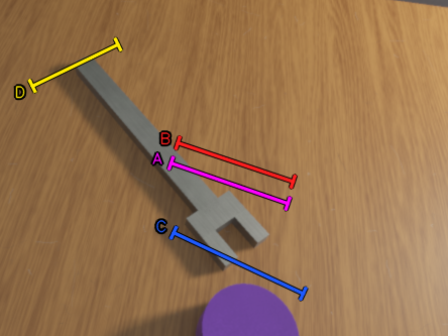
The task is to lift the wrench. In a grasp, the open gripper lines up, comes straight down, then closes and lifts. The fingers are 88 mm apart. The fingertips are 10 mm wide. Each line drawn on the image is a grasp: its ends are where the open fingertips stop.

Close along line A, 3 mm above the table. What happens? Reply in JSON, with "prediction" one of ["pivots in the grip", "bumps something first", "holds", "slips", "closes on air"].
{"prediction": "bumps something first"}
